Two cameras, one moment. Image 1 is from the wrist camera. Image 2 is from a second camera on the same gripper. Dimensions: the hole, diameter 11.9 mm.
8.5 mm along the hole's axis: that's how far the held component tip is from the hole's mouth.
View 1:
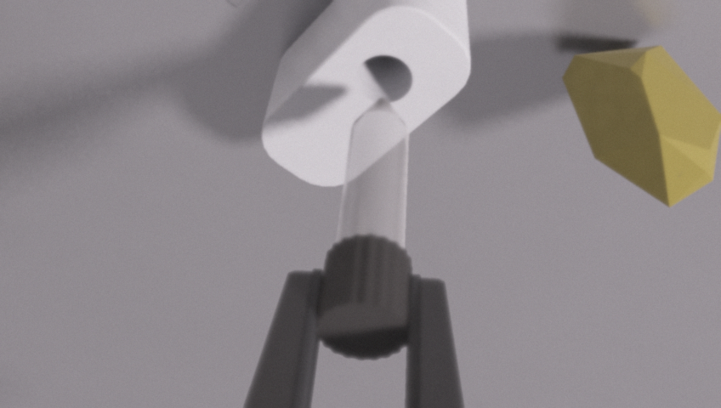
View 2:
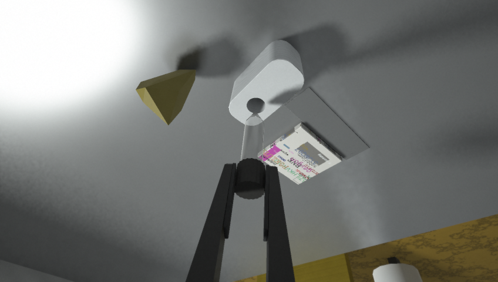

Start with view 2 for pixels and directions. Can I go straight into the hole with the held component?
Yes. It's lined up and straight, so push it straight in.
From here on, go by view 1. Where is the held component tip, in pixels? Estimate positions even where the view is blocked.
(382, 103)
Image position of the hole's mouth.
(384, 79)
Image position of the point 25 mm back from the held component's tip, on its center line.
(375, 187)
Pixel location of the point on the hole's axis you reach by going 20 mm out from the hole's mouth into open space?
(379, 139)
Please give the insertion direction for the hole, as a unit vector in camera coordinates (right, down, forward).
[0.07, -0.69, 0.72]
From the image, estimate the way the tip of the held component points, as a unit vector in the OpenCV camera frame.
[0.07, -0.69, 0.72]
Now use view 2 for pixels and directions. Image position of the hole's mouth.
(256, 105)
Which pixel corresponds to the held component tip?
(255, 114)
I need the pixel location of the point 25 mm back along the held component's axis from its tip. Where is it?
(253, 142)
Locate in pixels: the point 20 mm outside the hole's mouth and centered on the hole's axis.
(254, 125)
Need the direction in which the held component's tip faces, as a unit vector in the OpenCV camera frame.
[0.07, -0.68, 0.73]
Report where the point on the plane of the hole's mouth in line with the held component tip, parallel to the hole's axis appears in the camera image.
(256, 105)
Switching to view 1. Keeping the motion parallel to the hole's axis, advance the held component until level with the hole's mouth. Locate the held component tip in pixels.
(384, 79)
